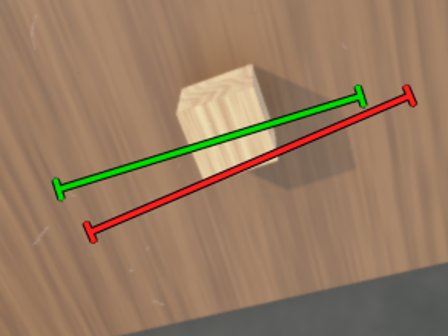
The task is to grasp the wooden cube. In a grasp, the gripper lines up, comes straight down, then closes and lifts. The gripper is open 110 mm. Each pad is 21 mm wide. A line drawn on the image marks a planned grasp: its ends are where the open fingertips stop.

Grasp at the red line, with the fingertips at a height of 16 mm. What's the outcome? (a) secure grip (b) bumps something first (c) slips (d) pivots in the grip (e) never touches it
a
